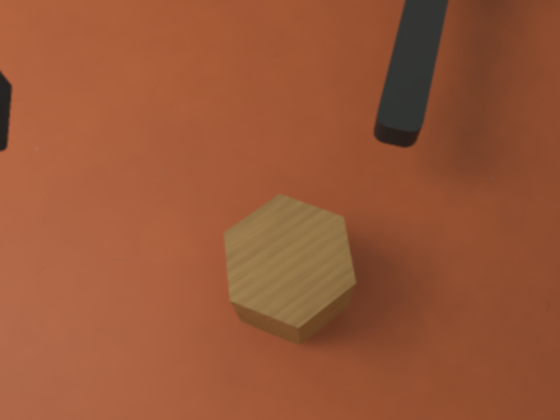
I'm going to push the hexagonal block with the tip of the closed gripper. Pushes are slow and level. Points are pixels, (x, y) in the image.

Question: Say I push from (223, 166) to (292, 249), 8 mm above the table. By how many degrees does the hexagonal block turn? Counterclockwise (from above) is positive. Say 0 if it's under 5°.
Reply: -29
